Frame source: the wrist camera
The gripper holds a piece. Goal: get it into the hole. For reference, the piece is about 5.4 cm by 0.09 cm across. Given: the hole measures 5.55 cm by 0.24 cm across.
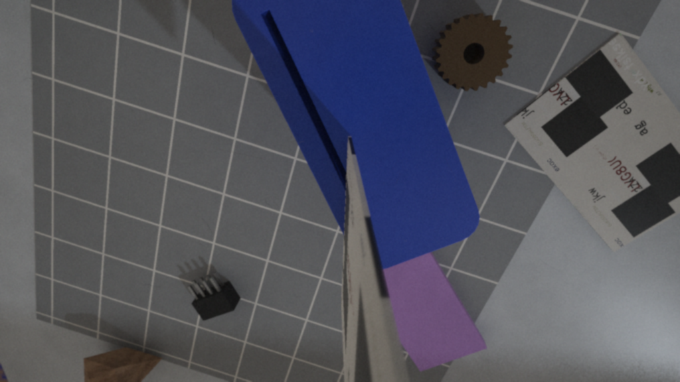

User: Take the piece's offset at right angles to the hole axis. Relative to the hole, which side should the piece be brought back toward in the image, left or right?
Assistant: Left
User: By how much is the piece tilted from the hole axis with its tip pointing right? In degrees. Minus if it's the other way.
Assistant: -2.8
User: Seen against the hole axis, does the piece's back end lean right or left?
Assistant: right
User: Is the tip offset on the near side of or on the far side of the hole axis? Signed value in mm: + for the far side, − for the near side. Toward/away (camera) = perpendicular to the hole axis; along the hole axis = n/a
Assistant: 31.1
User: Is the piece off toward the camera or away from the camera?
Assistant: away from the camera
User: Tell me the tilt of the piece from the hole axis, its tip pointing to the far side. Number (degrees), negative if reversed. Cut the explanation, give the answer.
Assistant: 0.9
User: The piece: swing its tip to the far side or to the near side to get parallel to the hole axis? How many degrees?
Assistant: near side, 0.9°
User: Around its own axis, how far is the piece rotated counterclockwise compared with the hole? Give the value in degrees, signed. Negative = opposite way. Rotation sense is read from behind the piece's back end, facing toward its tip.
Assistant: -26.7
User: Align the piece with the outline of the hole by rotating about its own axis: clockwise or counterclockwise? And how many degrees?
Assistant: counterclockwise, 26.7°
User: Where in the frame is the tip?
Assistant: [345, 225]
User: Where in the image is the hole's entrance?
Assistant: [313, 113]
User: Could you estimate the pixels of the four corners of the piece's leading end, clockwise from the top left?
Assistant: [347, 141], [351, 141], [344, 298], [341, 298]
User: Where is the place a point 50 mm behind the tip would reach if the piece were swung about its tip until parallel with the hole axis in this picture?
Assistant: [341, 345]
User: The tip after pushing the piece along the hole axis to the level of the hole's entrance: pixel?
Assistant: [345, 224]
